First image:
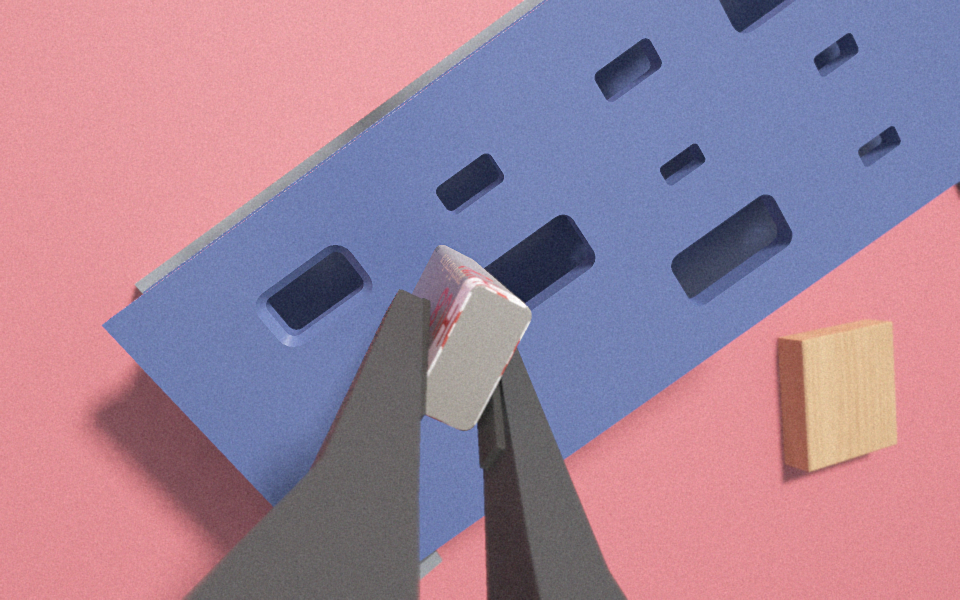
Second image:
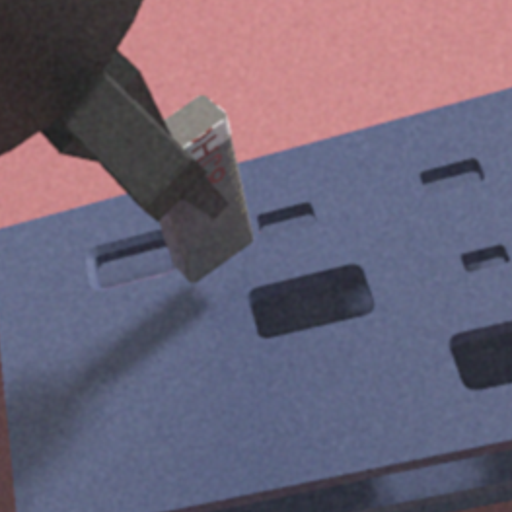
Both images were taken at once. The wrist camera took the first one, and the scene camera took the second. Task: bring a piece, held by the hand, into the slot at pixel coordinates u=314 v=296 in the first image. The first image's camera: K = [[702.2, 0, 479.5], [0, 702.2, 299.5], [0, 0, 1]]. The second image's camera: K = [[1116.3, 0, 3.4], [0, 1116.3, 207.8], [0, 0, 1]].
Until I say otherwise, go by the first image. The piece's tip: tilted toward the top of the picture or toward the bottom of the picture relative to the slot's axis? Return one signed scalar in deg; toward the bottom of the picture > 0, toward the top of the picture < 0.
4
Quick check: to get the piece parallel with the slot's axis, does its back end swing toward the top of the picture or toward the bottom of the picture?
down
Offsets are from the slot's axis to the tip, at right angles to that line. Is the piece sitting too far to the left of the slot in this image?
No
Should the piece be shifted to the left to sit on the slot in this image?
Yes
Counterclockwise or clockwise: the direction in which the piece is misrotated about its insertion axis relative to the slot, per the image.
counterclockwise
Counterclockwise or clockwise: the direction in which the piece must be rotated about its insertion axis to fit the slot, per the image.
clockwise
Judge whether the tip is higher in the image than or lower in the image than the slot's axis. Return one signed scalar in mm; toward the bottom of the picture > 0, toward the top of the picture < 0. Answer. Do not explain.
-3
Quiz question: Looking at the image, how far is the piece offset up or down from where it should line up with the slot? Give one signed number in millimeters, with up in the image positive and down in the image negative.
+3 mm
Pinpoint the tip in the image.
(436, 295)
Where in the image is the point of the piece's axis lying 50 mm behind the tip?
(471, 358)
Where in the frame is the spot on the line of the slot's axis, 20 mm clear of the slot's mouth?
(307, 321)
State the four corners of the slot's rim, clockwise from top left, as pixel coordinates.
(260, 305), (337, 249), (367, 287), (291, 342)
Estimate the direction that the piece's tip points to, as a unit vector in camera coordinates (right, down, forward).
[-0.16, -0.19, 0.97]
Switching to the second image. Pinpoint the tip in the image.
(213, 251)
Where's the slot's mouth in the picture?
(130, 260)
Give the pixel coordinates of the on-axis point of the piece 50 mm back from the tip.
(180, 131)
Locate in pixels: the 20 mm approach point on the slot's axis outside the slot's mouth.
(112, 224)
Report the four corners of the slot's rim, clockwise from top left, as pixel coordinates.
(91, 253), (165, 233), (172, 267), (96, 286)
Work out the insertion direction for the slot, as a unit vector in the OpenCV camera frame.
[0.33, 0.52, 0.79]
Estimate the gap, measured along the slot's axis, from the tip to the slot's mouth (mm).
15 mm
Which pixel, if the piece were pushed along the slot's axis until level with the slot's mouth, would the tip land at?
(223, 277)
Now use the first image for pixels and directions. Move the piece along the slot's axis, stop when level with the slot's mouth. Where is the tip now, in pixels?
(431, 279)
